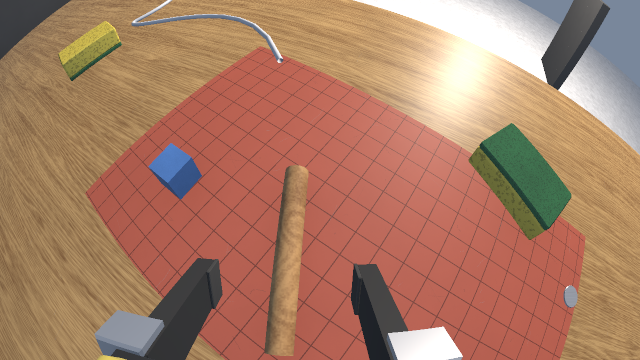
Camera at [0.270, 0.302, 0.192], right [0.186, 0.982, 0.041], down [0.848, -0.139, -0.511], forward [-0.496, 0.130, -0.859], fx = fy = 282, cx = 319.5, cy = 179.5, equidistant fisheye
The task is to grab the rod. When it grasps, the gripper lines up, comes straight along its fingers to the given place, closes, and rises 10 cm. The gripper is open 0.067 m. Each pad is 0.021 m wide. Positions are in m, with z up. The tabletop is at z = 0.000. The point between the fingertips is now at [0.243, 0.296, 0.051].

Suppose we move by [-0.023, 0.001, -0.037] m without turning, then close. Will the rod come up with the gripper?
Yes

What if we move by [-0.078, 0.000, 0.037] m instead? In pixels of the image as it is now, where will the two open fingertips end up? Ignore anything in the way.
[201, 114] and [326, 114]

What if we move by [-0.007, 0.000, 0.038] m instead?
[194, 240] and [362, 246]

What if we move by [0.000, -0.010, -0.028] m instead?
[217, 287] and [328, 293]

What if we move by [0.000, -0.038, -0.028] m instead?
[177, 290] and [281, 300]

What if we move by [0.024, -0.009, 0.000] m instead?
[208, 323] and [344, 331]

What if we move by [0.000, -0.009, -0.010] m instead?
[210, 282] and [332, 288]

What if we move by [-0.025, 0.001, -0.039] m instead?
[236, 252] and [336, 255]
